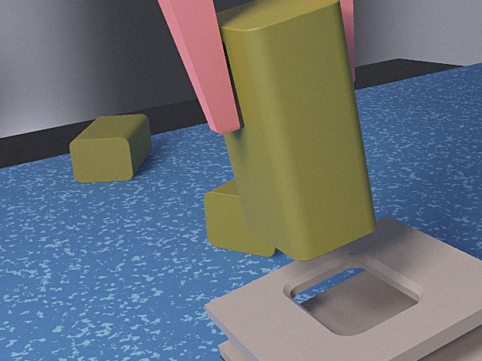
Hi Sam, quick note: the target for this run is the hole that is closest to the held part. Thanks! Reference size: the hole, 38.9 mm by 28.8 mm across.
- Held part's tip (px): (309, 226)
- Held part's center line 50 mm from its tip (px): (275, 66)
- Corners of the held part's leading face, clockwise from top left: (241, 224), (315, 193), (384, 227), (301, 265)
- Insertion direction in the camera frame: [0.26, 0.86, 0.45]
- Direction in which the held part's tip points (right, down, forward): [0.23, 0.87, 0.44]
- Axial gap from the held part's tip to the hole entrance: 25.7 mm
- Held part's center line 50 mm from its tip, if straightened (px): (270, 68)
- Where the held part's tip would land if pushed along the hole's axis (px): (326, 295)

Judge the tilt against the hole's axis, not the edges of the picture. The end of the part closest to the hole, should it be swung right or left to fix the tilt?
It should be swung right.

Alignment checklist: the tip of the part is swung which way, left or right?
left

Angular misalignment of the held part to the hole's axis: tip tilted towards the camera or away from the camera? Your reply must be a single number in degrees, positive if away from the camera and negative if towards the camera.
-1

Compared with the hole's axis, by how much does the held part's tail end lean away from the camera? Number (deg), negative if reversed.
+1

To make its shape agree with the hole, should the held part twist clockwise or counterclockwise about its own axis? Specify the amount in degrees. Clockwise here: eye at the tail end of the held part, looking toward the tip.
0°

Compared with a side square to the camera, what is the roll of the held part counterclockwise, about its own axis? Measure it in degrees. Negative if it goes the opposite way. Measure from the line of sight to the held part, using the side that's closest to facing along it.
+26
